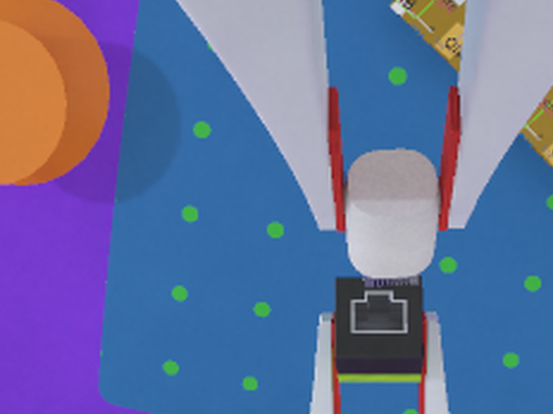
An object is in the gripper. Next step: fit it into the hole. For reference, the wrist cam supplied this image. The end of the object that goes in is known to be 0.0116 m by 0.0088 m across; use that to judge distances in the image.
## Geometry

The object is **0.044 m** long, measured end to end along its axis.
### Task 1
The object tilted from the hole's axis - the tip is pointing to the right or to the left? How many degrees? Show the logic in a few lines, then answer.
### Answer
Tip at (390, 271)
30 mm back along its center line: (391, 215)
If it were straight, that would be at (391, 215)
The difference has a component of 0.0 px to the right
At about 5.32 px/mm, that's 0.0 / 5.32 = 0.0 mm
Its back end leans asin(0.0 / 30) = 0° that way
Final answer: 0°
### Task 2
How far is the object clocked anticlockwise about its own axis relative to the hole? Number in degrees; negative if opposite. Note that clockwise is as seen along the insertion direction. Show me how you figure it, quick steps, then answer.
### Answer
Across its tip, its midline runs from (363, 273) to (416, 270)
Matched to the hole, that would run from (363, 271) to (416, 271)
So it's rolled about 3° anticlockwise
Final answer: +3
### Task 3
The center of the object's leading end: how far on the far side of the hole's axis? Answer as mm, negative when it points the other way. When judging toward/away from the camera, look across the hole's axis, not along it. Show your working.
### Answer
Tip at (390, 271), hole at (379, 316)
Gap along the axis ≈ 26.0 mm
Pushed straight in, it lands at (389, 309)
Its miss has a component of 6.8 px further from the camera
Scale that way ≈ 3.91 px/mm
Offset = 6.8 / 3.91 = 1.7 mm
Final answer: +1.7
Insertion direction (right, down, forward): [0.01, 0.23, 0.97]
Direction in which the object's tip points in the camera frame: [0.01, 0.23, 0.97]
